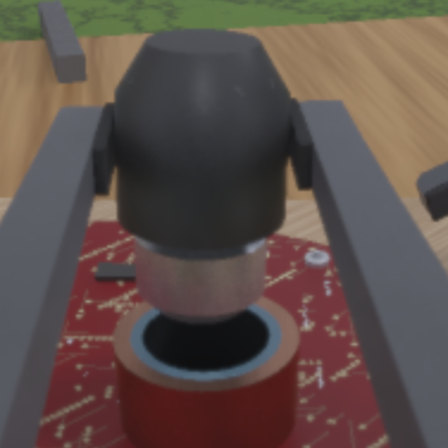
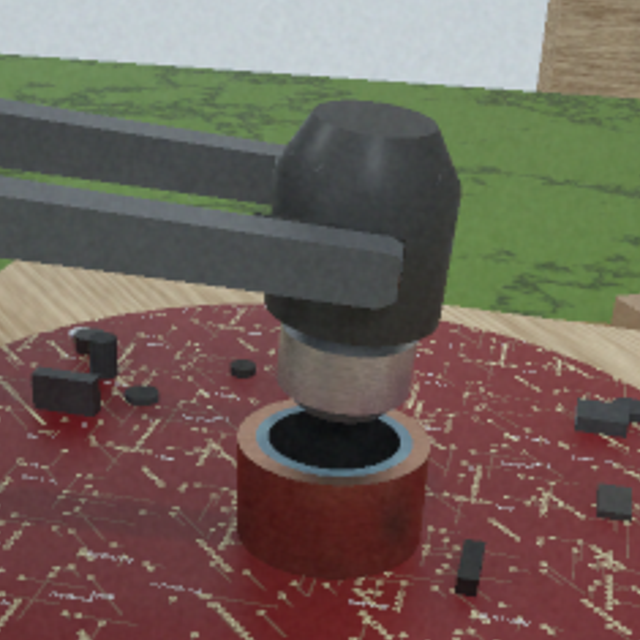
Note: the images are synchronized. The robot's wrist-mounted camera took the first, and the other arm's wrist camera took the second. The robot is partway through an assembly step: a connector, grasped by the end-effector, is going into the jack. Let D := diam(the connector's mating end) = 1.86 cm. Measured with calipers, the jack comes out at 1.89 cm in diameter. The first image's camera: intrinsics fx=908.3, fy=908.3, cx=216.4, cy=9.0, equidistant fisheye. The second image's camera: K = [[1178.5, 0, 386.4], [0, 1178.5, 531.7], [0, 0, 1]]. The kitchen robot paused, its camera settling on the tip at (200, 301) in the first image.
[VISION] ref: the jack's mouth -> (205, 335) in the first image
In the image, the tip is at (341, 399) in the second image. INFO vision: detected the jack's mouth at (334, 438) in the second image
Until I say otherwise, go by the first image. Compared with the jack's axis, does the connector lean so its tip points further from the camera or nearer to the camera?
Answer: Nearer
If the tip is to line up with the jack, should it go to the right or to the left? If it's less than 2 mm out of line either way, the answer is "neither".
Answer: neither
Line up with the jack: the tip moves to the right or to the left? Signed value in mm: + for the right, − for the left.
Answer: +0.7
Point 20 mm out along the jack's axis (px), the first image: (202, 216)
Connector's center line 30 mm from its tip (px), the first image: (202, 104)
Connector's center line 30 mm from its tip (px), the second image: (367, 189)
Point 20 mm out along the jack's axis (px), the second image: (342, 304)
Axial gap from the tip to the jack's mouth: 5.7 mm
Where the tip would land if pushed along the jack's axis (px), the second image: (338, 436)
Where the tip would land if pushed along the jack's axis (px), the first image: (201, 333)
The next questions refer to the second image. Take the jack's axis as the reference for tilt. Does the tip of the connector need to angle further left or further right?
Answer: Further right
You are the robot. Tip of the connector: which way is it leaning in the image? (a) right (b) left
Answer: b
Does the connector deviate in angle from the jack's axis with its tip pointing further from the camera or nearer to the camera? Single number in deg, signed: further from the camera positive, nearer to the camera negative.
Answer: +2
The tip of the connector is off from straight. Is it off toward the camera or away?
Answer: away
